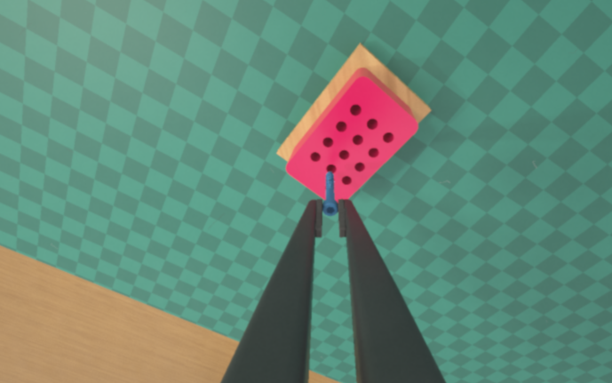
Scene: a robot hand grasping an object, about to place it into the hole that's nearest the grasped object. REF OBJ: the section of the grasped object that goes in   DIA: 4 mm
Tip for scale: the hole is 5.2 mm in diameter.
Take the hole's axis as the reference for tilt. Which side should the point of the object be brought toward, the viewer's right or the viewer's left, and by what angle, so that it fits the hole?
The viewer's right, 5°
